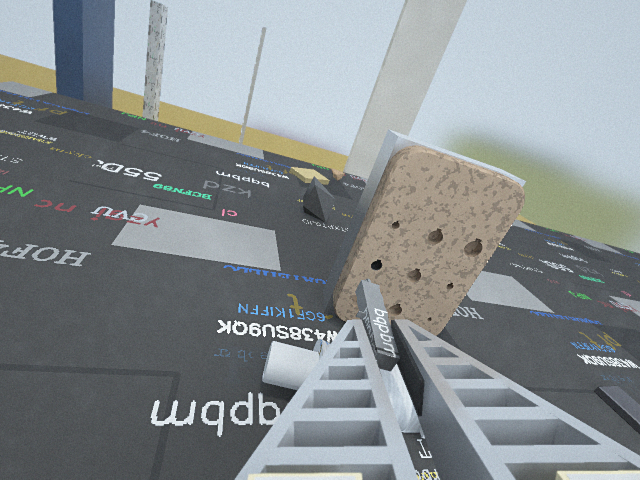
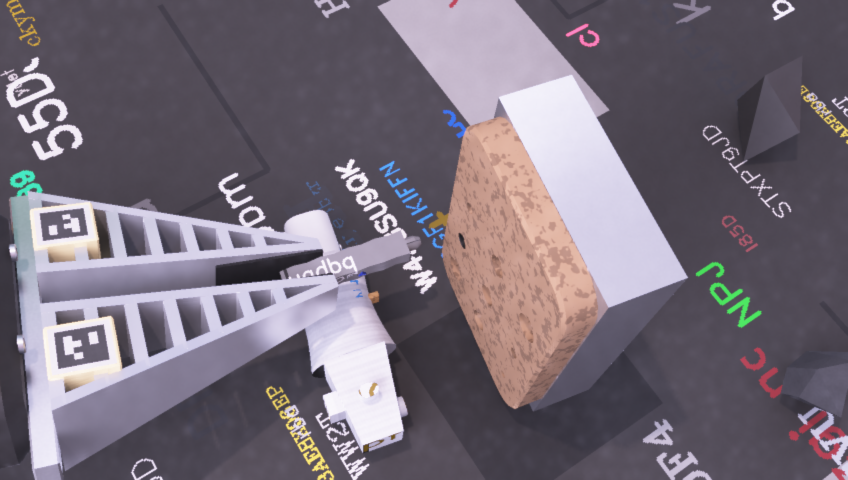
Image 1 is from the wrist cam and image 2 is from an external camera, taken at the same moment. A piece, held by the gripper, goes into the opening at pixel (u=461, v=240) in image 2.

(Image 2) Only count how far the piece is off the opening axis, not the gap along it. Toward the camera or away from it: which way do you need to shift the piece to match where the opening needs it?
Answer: Toward
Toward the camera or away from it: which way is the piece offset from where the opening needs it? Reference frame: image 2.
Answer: Away
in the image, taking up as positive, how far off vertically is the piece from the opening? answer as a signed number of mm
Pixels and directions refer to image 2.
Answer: +4 mm
